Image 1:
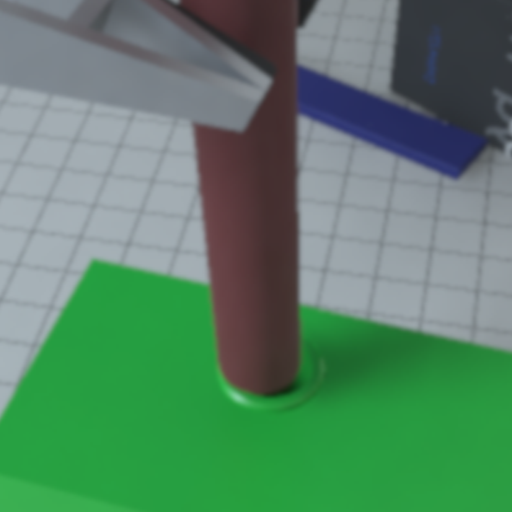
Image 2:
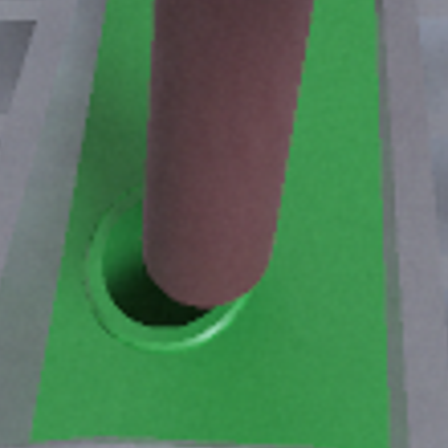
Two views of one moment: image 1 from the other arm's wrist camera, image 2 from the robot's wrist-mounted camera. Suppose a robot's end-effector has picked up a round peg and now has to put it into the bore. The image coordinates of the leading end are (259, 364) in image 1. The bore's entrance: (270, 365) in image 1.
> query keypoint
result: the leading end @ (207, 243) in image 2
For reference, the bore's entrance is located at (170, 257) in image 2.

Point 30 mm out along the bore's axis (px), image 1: (272, 198)
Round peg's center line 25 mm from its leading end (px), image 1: (251, 235)
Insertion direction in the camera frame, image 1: [-0.01, 0.63, 0.78]
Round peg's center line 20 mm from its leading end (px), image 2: (219, 132)
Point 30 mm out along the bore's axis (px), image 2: (150, 83)
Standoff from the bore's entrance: 3.7 mm
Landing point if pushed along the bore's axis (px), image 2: (209, 262)
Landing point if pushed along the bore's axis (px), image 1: (259, 382)
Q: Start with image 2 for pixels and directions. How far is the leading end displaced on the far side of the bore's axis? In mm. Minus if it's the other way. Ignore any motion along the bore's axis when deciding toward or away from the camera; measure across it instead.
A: -1.0
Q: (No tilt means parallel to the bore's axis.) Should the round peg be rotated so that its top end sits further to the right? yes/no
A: no
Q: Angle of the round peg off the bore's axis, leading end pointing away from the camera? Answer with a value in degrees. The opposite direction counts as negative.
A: 1
